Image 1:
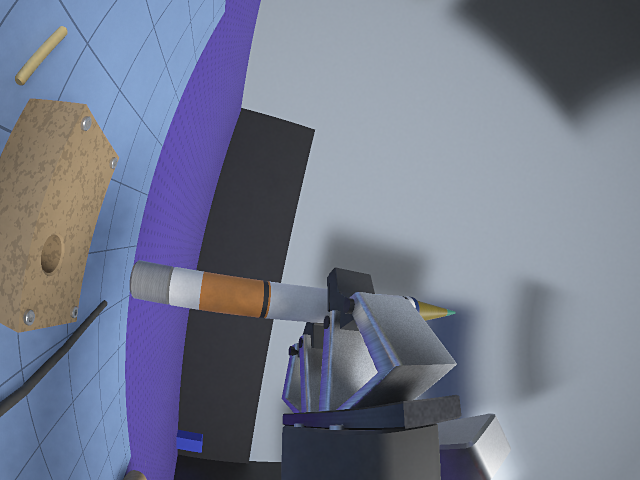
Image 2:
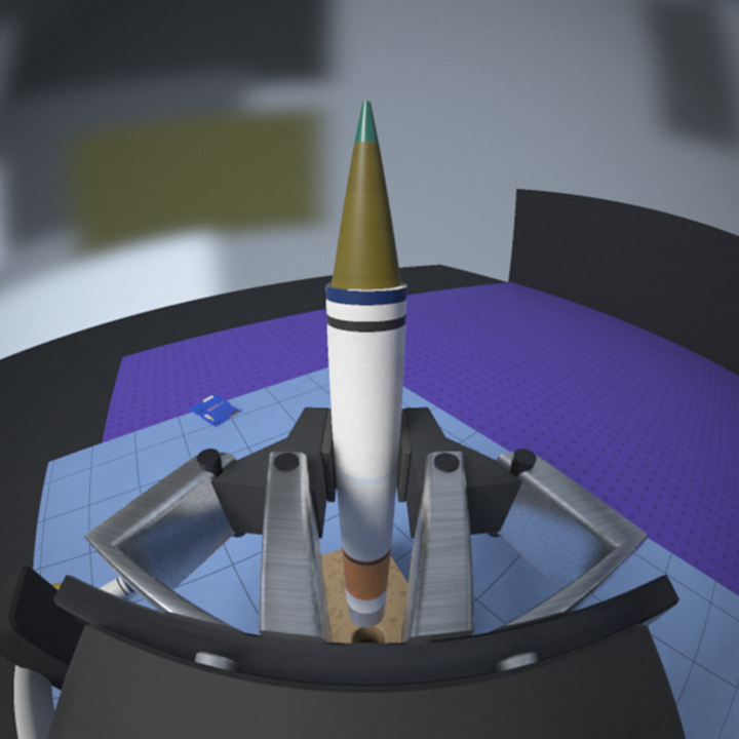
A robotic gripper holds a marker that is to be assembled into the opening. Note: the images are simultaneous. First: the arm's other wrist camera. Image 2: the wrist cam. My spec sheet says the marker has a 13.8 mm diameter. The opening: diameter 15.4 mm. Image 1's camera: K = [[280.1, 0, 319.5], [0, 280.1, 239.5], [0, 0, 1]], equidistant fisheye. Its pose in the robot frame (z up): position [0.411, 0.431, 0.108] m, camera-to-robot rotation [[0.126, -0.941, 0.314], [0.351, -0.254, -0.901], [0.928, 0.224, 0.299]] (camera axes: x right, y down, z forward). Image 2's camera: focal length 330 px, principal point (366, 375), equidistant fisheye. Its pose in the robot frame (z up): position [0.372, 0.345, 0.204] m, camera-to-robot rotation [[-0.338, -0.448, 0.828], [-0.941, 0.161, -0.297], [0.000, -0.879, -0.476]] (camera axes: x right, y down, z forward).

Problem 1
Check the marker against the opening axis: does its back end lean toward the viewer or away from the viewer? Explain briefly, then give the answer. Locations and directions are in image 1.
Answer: If it were straight, the marker would be seen about 72° from end-on
It's seen about 74° from end-on
Its back end leans 74 - 72 = 2° away from the viewer, so its leading end points toward the viewer
Answer: away
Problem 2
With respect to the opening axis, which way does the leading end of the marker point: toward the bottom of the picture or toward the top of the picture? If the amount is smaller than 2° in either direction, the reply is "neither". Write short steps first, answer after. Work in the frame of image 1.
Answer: Leading end at (134, 278)
50 mm back along its center line: (267, 299)
If it were straight, that would be at (266, 308)
The difference has a component of 8.7 px toward the top of the picture
At about 2.69 px/mm, that's 8.7 / 2.69 = 3.2 mm
Its back end leans asin(3.2 / 50) = 4° that way, so its leading end points toward the bottom of the picture
Answer: down
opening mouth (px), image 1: (53, 254)
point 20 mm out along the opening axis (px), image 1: (91, 267)
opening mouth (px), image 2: (369, 638)
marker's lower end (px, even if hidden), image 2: (366, 612)
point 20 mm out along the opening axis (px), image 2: (369, 627)
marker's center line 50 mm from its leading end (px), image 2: (366, 540)
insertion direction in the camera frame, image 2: [0.00, 0.88, 0.48]
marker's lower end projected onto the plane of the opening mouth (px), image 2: (366, 638)
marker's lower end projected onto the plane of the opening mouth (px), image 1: (52, 252)
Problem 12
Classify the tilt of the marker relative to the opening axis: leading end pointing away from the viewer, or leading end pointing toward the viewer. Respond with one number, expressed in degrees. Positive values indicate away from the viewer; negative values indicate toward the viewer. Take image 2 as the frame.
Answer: -4
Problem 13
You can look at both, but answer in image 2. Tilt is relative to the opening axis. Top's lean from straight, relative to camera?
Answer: 4° away from the camera.
